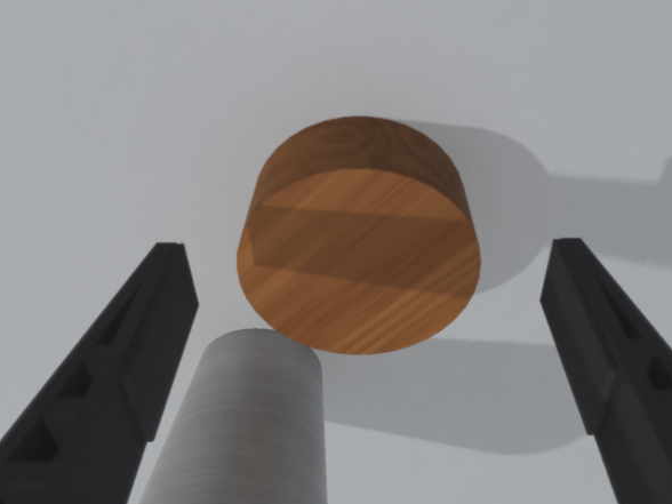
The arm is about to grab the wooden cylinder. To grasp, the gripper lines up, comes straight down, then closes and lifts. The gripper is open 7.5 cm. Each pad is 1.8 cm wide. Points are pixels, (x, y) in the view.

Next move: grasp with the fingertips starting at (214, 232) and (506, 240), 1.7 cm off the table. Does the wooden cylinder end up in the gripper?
Yes.
